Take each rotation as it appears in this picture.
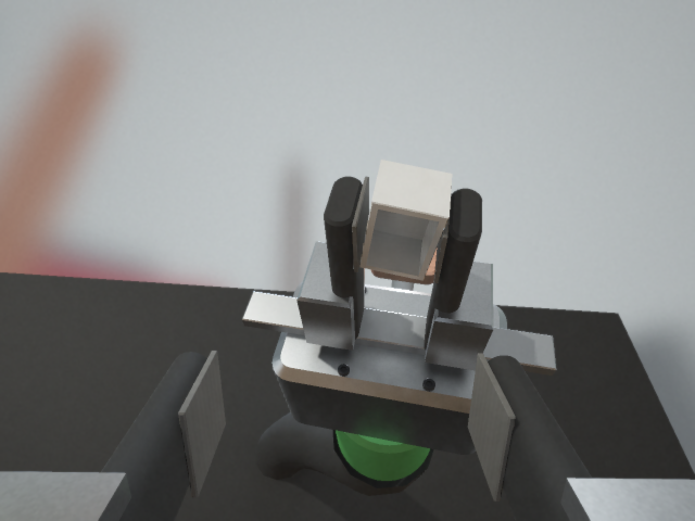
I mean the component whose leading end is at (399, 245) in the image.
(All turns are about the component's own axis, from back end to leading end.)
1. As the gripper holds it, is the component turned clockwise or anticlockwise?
clockwise
